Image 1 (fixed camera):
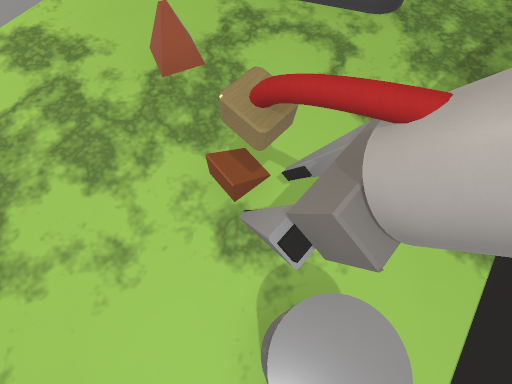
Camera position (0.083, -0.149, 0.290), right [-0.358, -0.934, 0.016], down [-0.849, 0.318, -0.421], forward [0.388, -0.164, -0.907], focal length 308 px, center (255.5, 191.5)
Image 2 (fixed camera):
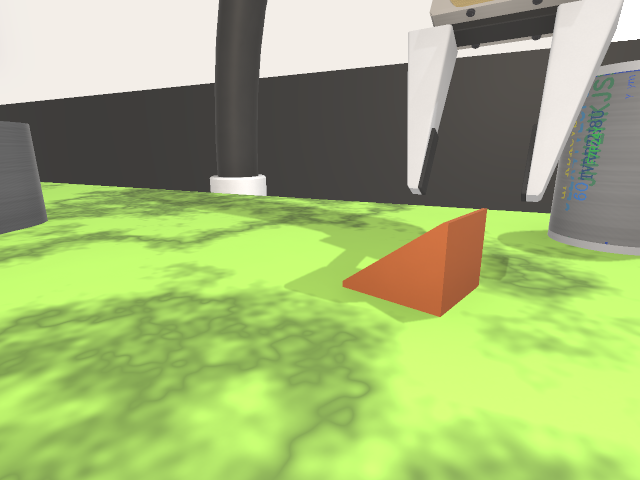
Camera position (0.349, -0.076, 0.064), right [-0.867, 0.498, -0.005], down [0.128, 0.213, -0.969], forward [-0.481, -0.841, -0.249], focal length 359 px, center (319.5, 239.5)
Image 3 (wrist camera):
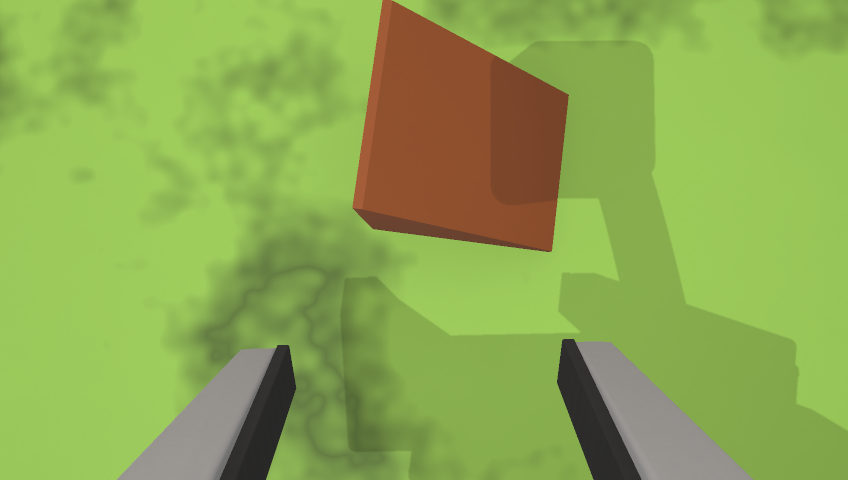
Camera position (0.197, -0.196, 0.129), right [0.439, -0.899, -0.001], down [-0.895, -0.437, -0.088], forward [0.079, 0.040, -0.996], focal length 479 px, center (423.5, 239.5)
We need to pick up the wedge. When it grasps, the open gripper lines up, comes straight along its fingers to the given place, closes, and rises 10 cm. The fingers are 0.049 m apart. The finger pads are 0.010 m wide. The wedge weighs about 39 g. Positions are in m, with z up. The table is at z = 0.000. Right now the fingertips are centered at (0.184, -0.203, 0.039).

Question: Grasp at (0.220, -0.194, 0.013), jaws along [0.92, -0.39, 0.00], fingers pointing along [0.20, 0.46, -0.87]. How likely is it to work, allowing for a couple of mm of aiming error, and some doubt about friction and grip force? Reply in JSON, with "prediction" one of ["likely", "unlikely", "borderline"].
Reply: {"prediction": "unlikely"}
